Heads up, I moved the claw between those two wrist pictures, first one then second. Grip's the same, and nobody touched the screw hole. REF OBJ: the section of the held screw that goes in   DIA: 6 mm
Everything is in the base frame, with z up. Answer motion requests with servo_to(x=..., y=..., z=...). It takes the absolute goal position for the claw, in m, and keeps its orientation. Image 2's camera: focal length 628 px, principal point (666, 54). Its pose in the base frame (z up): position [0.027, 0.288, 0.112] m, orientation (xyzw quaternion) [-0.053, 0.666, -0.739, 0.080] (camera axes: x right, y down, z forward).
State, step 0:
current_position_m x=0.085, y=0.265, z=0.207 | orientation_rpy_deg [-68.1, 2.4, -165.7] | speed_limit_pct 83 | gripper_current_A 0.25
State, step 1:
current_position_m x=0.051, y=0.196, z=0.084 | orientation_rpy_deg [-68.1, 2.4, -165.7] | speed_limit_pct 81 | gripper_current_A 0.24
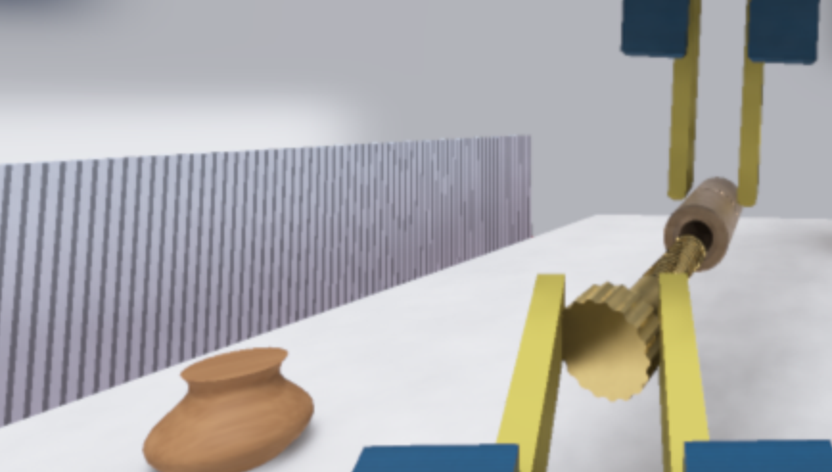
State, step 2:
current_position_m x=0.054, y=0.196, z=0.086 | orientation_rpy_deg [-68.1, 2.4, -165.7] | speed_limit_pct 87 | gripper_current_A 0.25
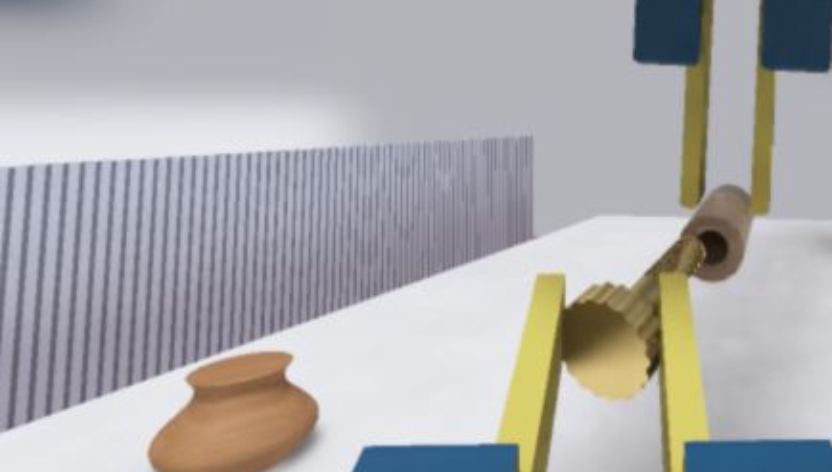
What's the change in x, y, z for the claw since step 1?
x=0.003, y=0.000, z=0.002
